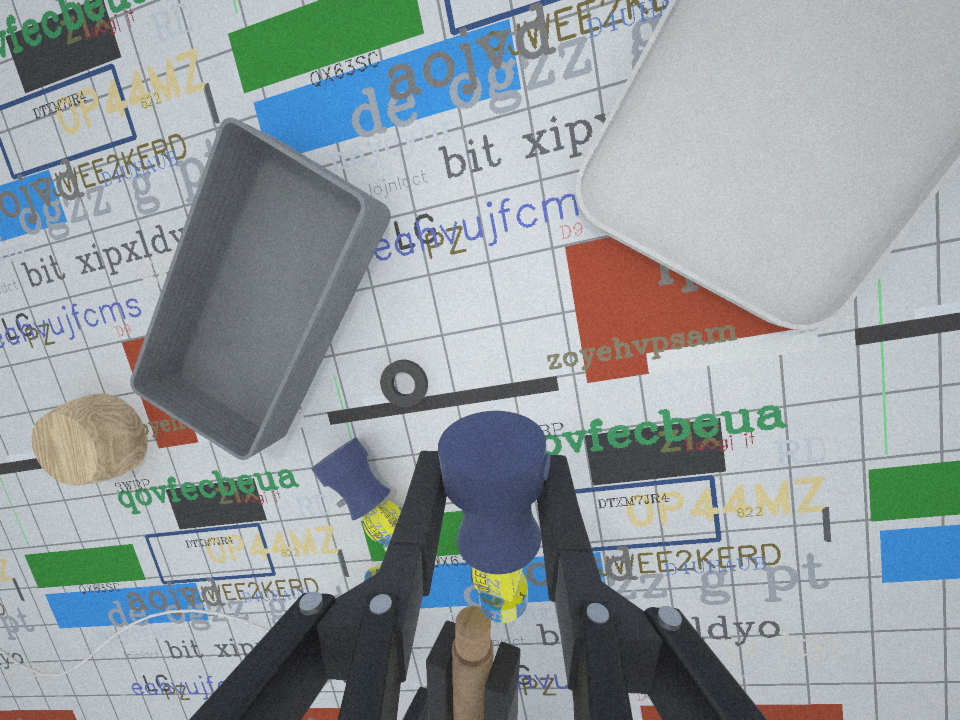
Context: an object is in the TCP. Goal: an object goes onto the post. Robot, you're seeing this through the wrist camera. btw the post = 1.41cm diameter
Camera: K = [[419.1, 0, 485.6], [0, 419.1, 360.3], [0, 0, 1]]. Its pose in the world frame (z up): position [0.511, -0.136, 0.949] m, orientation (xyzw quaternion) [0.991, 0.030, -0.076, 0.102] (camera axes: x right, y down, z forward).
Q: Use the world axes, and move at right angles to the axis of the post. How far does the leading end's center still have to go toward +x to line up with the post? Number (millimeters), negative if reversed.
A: -11
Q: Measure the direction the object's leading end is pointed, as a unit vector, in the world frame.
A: [0.07, -0.96, -0.28]
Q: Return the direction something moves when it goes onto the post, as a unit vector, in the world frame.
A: [0.00, -0.99, -0.17]
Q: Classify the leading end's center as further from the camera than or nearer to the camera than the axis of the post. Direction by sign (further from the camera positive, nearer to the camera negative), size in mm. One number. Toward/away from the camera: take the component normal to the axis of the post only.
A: +7
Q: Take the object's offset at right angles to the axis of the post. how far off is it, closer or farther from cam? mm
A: farther, 7 mm
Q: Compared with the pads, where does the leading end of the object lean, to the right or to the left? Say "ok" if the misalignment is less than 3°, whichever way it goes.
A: right
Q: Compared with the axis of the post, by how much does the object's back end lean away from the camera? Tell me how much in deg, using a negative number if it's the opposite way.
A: -6
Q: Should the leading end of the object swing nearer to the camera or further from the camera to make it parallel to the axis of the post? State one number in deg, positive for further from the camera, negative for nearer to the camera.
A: -6
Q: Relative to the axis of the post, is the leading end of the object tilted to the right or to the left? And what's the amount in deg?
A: right, 5°
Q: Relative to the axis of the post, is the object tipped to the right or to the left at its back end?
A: left
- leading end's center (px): (503, 598)
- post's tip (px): (473, 618)
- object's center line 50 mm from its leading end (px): (496, 509)
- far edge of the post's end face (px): (473, 606)
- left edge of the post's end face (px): (460, 617)
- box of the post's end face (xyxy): [460, 606, 485, 630]
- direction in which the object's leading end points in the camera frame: [0.07, 0.89, 0.46]
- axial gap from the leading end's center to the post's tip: 2 mm
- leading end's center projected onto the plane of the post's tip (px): (503, 602)
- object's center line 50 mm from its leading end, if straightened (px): (508, 499)
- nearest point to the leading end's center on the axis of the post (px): (473, 613)
